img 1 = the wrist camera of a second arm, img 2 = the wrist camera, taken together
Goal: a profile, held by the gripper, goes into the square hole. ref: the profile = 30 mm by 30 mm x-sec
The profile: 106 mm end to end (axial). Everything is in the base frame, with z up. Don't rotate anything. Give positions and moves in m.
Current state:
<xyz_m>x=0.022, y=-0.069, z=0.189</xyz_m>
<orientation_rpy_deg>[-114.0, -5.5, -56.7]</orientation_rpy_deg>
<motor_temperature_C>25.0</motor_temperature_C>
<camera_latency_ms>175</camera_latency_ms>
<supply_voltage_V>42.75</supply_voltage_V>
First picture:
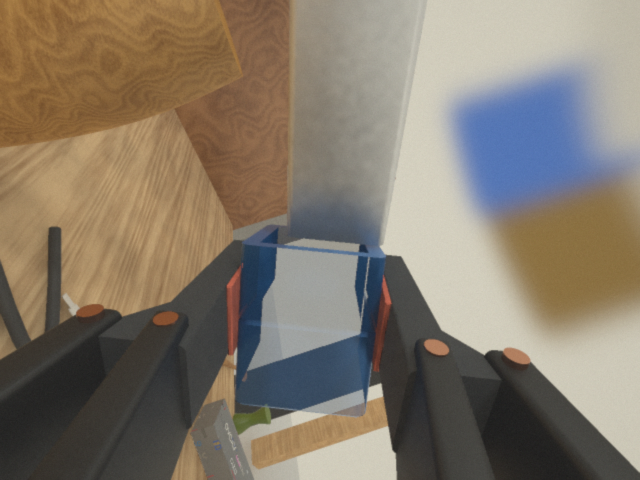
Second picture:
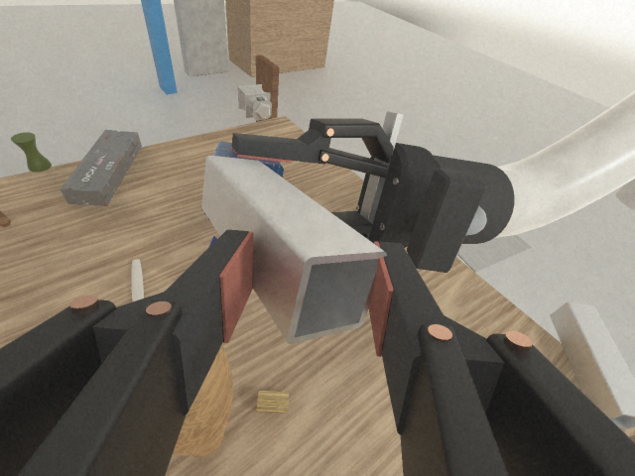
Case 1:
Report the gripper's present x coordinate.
0.022
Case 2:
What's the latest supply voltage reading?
42.75 V
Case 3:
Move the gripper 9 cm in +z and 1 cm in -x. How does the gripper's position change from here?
x=-0.010, y=0.000, z=0.090
